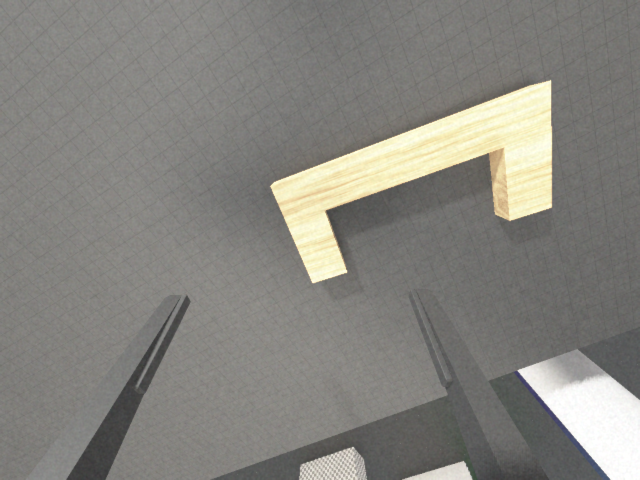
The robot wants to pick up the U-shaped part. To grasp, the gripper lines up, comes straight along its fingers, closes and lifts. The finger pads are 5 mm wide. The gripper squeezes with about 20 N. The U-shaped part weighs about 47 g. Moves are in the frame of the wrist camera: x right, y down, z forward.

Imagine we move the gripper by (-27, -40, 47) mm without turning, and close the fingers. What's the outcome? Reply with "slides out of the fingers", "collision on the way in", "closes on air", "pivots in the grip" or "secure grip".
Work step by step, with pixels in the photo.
Open fingertips: (185, 216) and (339, 213)
Their height above the table: 6 mm
Way in: clear.
The fingers overlap it by 9 mm from their tips.
Width at the pads: 26 mm
Once gripped, the pads press on it about 15° from head-on.
Weight: about 47 g
Center of mass: (406, 179)
The pads can hold that.
Answer: secure grip

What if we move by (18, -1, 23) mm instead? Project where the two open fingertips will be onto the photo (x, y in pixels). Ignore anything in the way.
(245, 286) and (426, 282)

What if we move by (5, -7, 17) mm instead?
(217, 275) and (406, 270)

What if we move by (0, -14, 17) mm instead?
(207, 262) and (396, 258)
